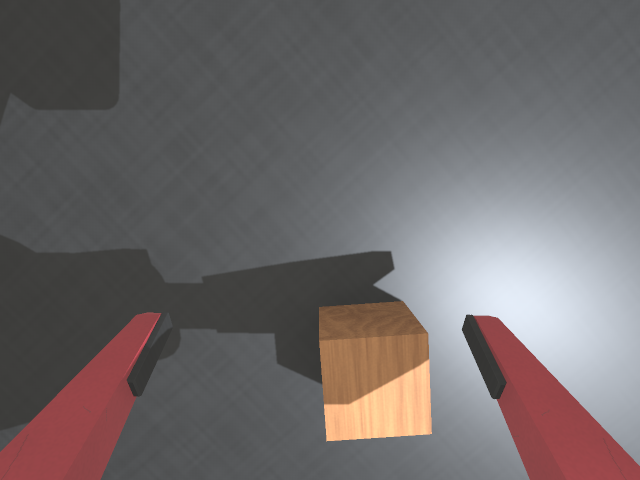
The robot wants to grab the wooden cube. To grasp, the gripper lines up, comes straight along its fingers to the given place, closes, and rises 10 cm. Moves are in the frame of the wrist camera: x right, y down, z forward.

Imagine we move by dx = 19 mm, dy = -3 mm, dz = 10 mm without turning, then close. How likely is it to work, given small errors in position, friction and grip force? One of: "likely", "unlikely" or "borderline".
unlikely

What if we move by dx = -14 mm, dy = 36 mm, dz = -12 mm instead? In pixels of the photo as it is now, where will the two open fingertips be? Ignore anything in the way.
(101, 462) and (428, 464)

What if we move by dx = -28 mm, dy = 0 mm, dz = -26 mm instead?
(5, 343) and (386, 346)
